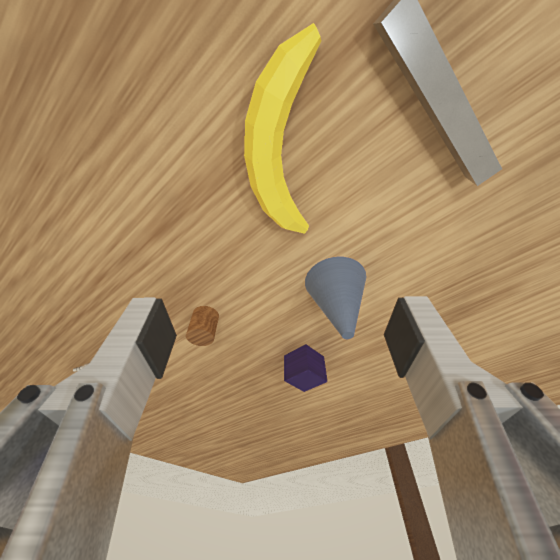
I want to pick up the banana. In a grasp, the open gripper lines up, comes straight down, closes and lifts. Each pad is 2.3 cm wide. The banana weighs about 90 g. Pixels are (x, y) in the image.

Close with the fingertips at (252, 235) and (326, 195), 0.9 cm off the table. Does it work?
Yes.
